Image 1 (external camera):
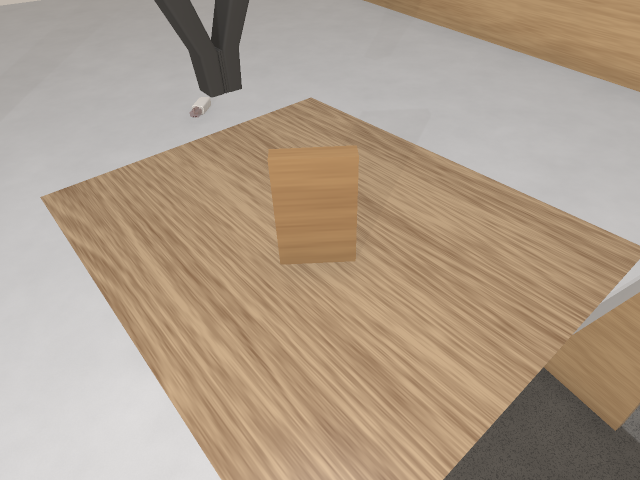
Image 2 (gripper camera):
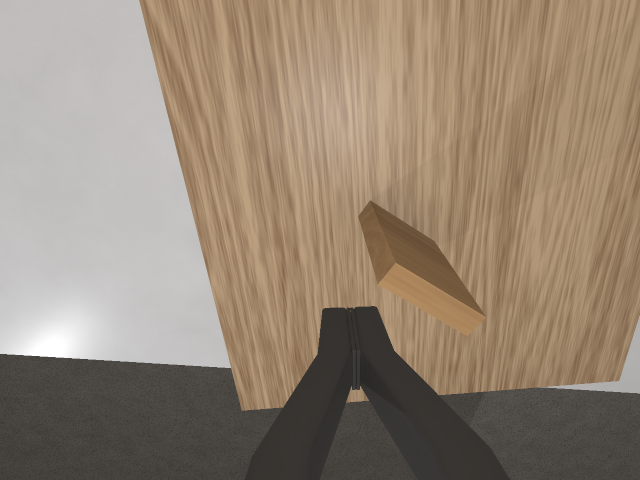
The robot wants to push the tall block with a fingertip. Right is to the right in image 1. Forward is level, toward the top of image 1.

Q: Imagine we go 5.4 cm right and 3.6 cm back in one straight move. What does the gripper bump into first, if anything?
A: Nothing
